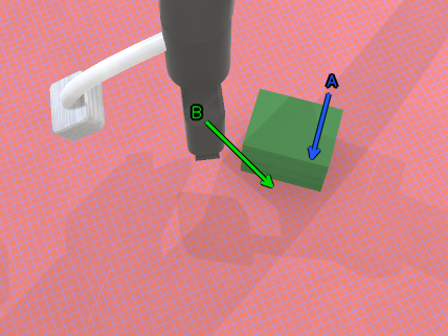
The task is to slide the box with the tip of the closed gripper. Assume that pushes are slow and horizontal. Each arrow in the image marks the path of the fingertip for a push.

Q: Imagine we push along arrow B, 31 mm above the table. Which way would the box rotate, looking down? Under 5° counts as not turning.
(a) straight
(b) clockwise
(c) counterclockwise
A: c
